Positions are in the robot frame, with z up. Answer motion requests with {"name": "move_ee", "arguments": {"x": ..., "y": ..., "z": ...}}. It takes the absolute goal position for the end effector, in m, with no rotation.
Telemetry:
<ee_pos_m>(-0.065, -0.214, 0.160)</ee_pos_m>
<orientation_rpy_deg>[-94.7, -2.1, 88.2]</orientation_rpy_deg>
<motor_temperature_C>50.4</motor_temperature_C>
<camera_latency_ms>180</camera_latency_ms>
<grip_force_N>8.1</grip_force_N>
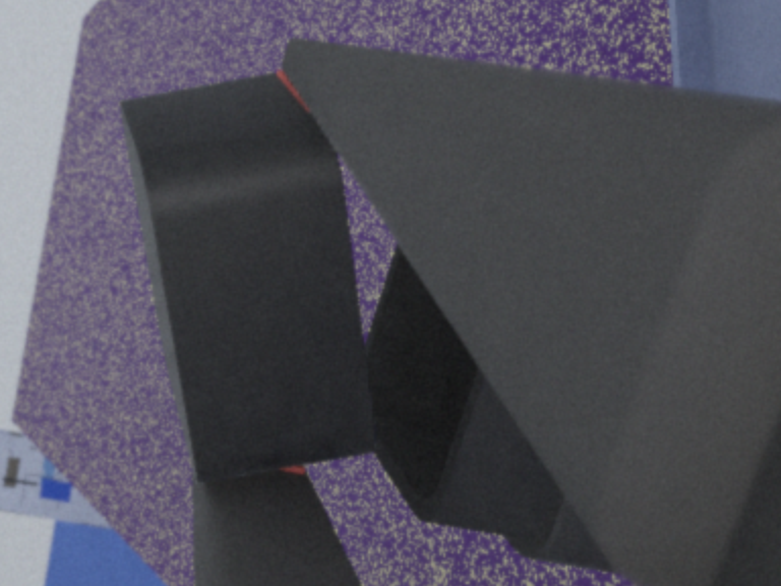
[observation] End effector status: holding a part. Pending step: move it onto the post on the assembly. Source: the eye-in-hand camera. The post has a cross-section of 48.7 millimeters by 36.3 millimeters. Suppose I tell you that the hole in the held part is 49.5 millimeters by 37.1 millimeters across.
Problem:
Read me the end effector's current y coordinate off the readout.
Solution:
-0.214 m
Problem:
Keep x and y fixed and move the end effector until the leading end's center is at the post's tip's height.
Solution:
{"name": "move_ee", "arguments": {"x": -0.065, "y": -0.214, "z": 0.138}}
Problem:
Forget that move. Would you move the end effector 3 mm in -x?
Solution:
{"name": "move_ee", "arguments": {"x": -0.068, "y": -0.214, "z": 0.160}}
